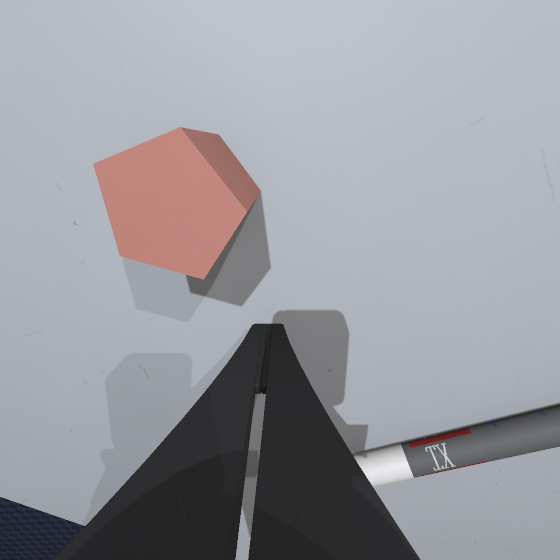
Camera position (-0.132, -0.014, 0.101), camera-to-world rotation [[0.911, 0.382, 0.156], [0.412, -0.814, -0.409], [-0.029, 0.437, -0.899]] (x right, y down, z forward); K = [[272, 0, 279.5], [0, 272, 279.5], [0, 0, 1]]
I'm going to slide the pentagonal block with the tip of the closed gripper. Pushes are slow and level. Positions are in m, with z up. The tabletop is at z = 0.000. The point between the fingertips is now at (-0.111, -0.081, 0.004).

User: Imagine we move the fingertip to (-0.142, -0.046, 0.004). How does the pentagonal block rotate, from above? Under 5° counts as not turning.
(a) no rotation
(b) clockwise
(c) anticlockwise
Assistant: a

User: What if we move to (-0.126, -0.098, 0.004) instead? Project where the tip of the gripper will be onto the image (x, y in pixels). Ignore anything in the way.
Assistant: (221, 343)
